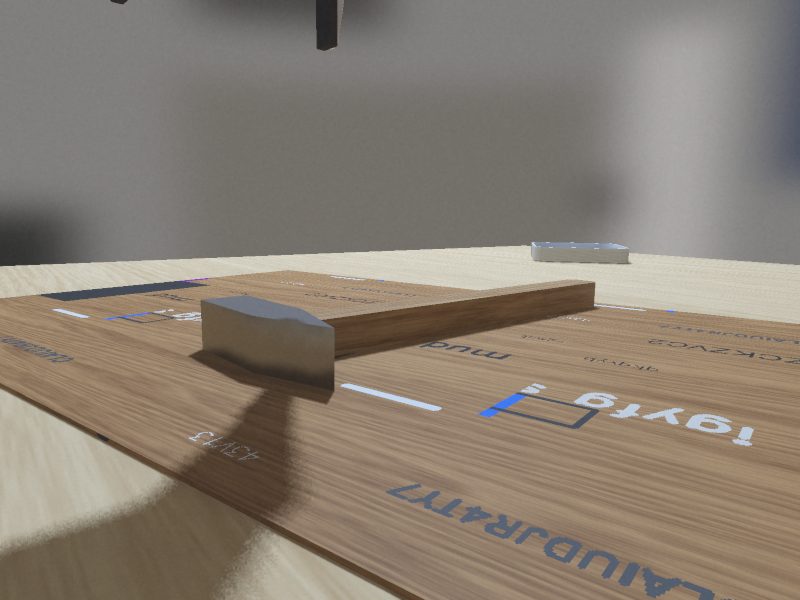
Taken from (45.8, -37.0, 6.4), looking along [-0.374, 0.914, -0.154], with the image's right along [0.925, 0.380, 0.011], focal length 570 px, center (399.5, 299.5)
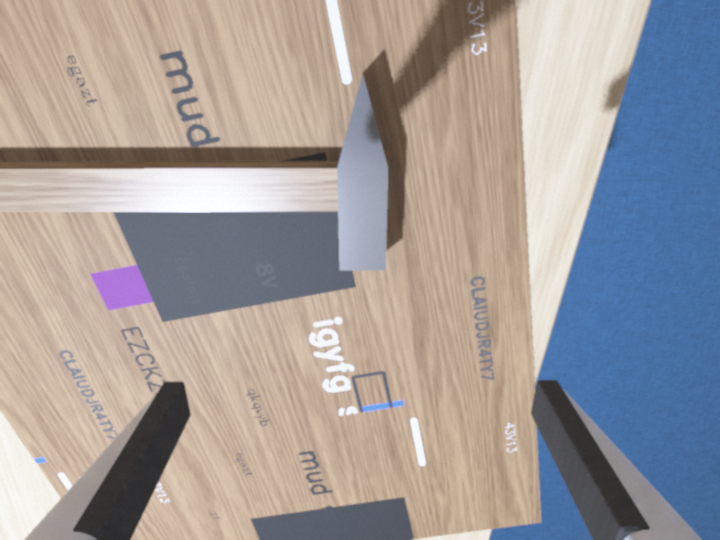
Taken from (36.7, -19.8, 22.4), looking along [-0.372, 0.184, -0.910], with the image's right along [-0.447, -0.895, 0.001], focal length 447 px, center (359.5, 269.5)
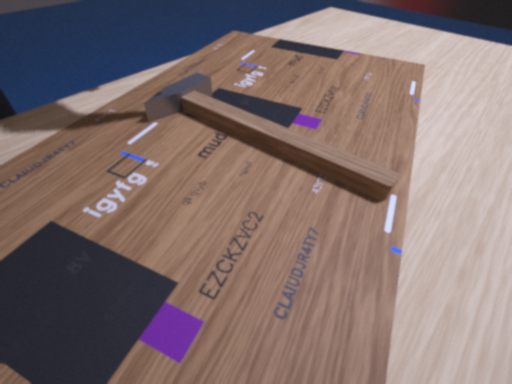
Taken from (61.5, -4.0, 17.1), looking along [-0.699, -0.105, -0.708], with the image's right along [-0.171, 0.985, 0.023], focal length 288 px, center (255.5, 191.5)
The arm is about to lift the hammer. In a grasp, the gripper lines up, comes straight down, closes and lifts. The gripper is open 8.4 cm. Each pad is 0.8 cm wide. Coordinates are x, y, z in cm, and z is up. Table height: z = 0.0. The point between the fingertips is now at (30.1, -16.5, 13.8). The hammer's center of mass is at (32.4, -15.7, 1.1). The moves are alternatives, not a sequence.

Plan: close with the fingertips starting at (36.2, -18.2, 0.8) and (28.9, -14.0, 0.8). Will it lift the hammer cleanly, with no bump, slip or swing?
Yes

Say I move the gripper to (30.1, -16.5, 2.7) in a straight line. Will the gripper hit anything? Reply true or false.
false

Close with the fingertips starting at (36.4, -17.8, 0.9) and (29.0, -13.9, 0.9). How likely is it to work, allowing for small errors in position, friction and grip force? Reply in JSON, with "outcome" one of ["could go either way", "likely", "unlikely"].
{"outcome": "likely"}

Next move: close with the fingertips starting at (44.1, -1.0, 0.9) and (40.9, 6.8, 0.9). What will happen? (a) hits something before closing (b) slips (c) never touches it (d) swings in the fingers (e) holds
d

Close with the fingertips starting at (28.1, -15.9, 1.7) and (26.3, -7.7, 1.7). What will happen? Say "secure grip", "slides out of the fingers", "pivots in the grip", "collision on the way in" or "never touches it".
collision on the way in

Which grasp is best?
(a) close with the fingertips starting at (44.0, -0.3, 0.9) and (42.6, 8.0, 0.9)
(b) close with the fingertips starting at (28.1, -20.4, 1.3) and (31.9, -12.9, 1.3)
(b)

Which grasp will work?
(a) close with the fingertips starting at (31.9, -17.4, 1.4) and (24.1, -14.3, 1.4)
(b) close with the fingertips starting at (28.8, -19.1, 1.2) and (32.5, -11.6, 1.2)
(b)

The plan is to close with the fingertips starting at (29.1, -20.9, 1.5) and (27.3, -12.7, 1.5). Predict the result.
It slips out as the fingers close.

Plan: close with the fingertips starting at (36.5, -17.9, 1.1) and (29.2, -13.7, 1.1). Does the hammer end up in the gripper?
Yes.

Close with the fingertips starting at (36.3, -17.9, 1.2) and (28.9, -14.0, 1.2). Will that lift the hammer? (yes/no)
yes
